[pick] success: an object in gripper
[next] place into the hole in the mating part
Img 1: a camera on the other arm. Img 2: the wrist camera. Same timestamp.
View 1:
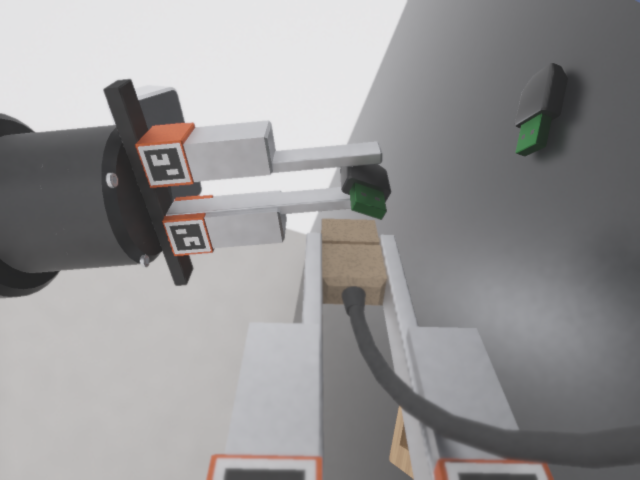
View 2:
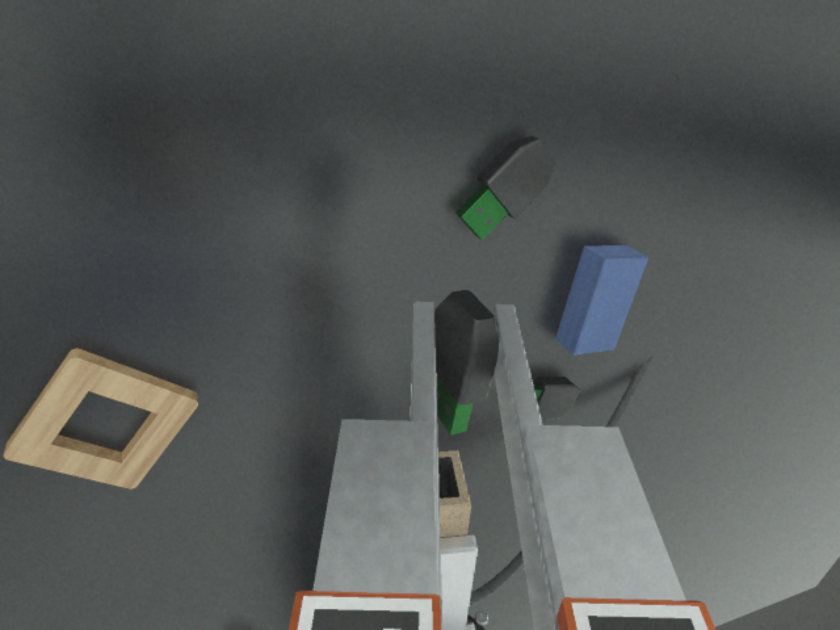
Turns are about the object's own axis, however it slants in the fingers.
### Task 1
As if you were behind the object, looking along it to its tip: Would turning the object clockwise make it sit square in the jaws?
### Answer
yes
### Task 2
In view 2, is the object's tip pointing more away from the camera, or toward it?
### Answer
away
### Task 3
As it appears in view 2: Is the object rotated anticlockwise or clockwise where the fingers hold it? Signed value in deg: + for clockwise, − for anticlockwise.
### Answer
-26.5
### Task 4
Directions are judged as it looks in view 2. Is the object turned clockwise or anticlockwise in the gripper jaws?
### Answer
anticlockwise
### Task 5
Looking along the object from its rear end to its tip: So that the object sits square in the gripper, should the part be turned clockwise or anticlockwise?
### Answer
clockwise
